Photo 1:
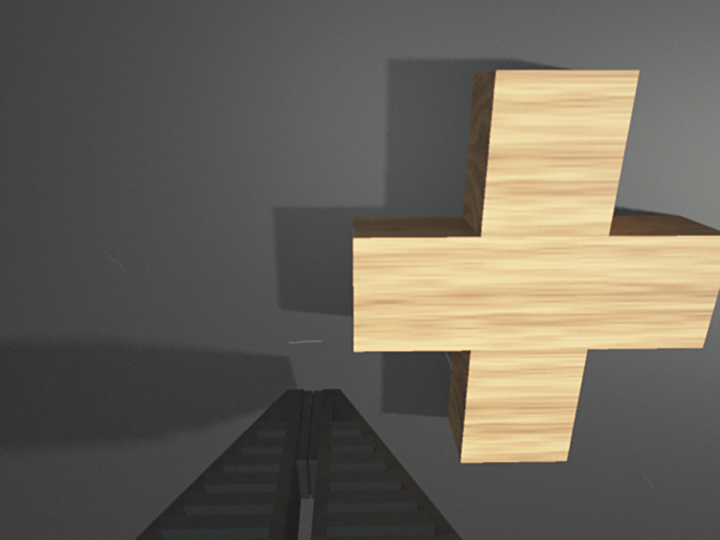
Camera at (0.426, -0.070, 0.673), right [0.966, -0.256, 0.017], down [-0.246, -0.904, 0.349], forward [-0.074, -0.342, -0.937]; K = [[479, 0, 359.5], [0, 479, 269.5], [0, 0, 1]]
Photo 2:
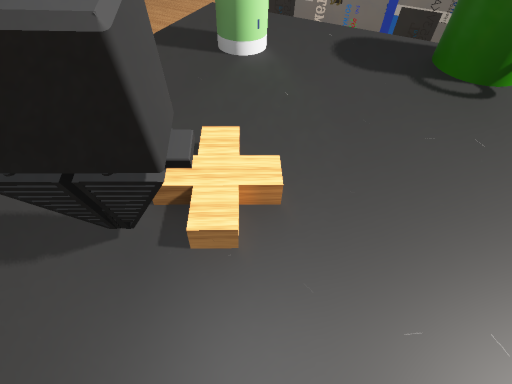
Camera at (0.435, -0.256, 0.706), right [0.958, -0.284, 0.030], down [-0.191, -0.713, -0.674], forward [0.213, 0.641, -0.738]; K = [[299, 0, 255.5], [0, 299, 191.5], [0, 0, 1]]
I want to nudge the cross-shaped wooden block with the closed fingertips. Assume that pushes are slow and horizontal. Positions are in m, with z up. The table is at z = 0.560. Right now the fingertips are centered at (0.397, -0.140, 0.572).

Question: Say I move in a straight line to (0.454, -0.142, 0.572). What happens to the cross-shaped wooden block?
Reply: It slides, and turns counterclockwise by about 30° (seen from above).
